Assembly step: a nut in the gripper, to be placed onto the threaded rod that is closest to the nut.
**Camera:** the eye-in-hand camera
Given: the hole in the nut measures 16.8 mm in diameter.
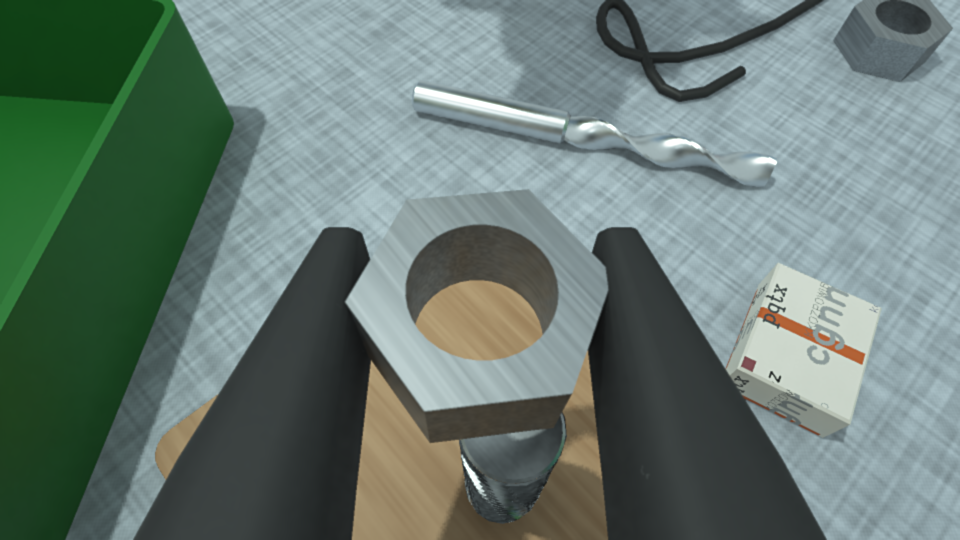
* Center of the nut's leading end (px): (478, 337)
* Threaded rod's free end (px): (512, 427)
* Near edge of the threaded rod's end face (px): (509, 479)
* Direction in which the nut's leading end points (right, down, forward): [-0.03, 0.49, 0.87]
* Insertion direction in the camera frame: [0.00, 0.49, 0.87]

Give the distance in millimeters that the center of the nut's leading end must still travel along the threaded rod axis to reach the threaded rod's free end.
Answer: Can't tell exactly from nearly end-on: about 8 to 19 mm. A look from the side would help.
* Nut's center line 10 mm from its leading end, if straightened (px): (478, 302)
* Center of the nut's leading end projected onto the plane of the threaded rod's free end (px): (478, 375)

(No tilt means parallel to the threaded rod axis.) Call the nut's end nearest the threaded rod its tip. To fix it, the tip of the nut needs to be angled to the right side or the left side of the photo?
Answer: It needs to be angled to the right side.

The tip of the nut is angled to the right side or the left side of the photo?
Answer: It is angled to the left side.

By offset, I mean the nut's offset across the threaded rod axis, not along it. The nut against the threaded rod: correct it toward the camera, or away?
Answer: toward the camera

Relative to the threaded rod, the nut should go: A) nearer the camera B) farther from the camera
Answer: A
